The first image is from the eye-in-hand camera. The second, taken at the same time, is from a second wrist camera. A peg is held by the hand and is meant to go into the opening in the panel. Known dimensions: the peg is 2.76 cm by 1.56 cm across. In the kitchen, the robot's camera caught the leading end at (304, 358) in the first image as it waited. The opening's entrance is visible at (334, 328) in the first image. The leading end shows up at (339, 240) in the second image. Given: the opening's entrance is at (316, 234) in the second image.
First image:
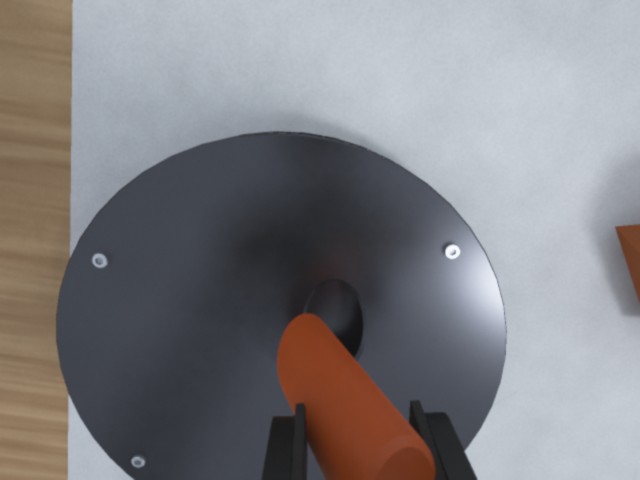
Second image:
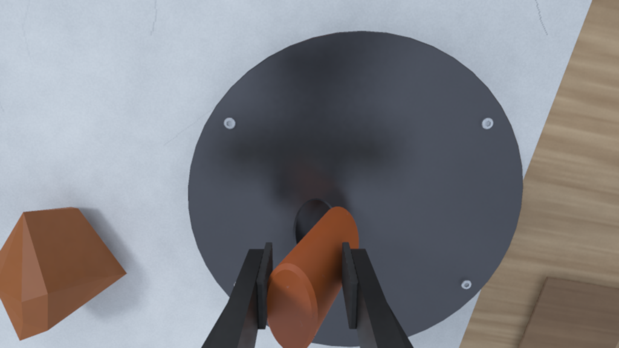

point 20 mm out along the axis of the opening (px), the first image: (337, 369)
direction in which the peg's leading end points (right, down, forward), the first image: [-0.36, -0.26, 0.89]
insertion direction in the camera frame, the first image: [-0.01, -0.29, 0.96]
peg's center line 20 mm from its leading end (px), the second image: (322, 264)
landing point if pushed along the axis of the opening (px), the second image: (337, 228)
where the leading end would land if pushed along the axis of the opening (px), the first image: (305, 337)

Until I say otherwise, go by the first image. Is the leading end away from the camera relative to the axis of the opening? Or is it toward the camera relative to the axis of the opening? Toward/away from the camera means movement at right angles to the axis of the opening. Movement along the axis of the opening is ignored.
away

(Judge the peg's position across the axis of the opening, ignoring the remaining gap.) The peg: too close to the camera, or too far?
Too far

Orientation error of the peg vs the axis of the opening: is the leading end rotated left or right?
left

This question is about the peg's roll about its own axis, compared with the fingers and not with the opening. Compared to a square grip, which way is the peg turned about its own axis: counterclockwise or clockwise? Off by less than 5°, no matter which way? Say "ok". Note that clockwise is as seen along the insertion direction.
ok
